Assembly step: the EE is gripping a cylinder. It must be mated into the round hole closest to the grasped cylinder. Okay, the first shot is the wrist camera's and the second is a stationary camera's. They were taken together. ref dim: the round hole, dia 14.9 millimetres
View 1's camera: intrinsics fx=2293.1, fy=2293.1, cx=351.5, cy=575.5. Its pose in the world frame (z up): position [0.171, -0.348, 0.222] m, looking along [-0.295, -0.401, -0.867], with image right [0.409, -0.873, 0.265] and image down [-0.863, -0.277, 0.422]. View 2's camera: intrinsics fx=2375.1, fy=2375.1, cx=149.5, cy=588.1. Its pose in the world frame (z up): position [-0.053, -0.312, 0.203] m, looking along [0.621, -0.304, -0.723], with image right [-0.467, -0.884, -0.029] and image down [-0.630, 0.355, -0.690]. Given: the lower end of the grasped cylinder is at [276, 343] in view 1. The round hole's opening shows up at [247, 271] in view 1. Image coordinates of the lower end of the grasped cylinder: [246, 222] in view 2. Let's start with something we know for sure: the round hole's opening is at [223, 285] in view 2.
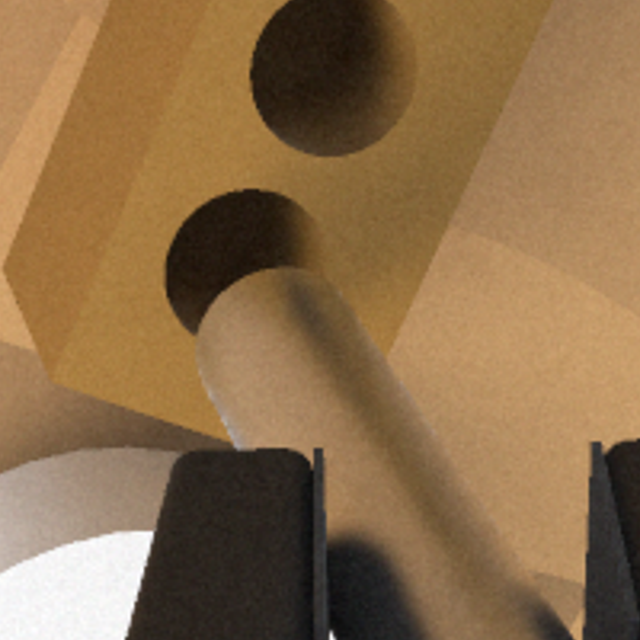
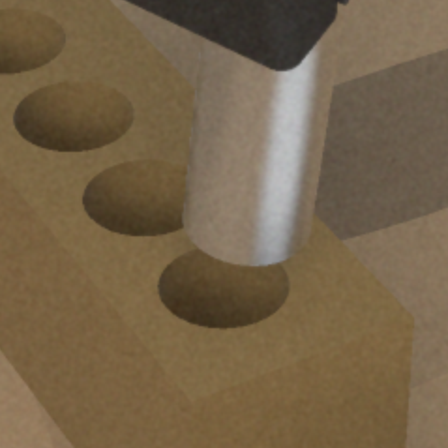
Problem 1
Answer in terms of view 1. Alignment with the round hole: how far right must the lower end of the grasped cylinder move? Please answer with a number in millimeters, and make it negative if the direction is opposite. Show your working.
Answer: Tip at [276, 343], round hole at [247, 271]
Gap along the axis ≈ 10.3 mm
Pushed straight in, it lands at [248, 305]
Its miss has a component of 0.8 px right
Scale that way ≈ 11.05 px/mm
Offset = 0.8 / 11.05 = 0.1 mm
Final answer: -0.1
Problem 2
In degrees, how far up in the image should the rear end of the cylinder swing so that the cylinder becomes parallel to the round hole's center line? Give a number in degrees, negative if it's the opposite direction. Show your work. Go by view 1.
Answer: Tip at [276, 343]
30 mm back along its center line: [378, 517]
If it were straight, that would be at [372, 480]
The difference has a component of 39.1 px down in the image
At about 12.35 px/mm, that's 39.1 / 12.35 = 3.2 mm
Its rear end leans asin(3.2 / 30) = 6° that way, so its tip points up in the image
Final answer: 6
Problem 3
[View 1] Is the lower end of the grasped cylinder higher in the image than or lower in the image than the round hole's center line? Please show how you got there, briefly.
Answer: Tip at [276, 343], round hole at [247, 271]
Gap along the axis ≈ 10.3 mm
Pushed straight in, it lands at [248, 305]
Its miss has a component of 34.0 px down in the image
Scale that way ≈ 10.78 px/mm
Offset = 34.0 / 10.78 = 3.2 mm
Final answer: Lower
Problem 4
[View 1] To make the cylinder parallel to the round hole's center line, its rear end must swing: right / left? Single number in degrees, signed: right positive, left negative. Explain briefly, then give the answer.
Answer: Tip at [276, 343]
30 mm back along its center line: [378, 517]
If it were straight, that would be at [372, 480]
The difference has a component of 6.9 px right
At about 13.08 px/mm, that's 6.9 / 13.08 = 0.5 mm
Its rear end leans asin(0.5 / 30) = 1° that way, so its tip points left
Final answer: -1
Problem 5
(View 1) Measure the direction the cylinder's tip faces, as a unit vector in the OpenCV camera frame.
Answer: [-0.28, -0.51, 0.81]
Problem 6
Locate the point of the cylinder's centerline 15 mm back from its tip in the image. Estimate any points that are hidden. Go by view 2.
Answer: [260, 112]
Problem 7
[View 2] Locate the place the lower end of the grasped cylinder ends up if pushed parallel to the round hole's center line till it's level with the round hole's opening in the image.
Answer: [246, 295]
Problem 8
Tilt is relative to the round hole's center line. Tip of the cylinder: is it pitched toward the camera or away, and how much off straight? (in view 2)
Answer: Away, 3°
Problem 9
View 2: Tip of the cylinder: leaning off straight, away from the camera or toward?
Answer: Away
